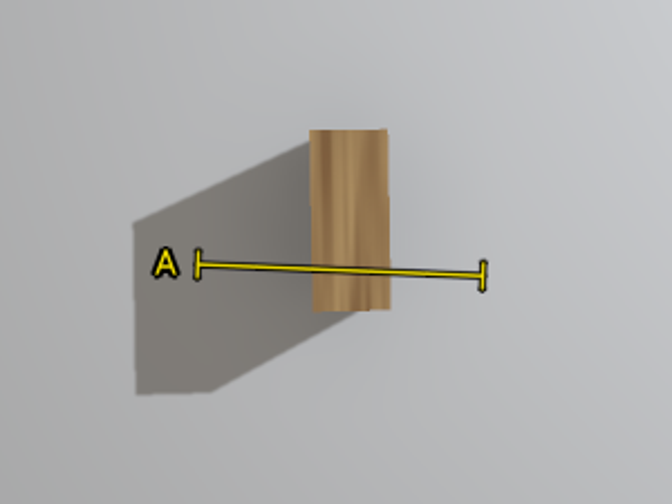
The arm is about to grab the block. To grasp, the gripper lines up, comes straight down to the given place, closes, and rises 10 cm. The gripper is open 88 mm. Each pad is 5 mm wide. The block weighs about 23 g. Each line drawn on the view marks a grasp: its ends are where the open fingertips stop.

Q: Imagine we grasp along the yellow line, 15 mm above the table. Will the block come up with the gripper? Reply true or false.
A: true
